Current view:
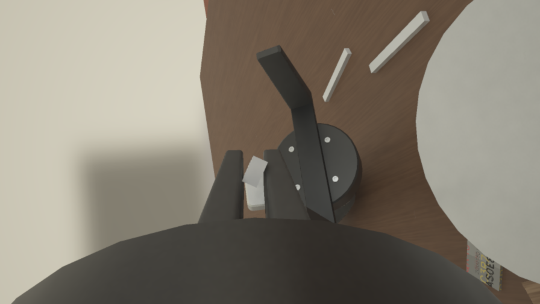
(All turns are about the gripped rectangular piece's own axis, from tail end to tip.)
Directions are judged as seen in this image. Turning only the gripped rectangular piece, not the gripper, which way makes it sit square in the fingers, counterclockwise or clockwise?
counterclockwise
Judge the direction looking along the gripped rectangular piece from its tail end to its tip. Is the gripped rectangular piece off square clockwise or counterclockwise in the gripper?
clockwise
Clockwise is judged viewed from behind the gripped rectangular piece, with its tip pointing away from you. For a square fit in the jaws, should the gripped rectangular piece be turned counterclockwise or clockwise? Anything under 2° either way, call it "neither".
counterclockwise
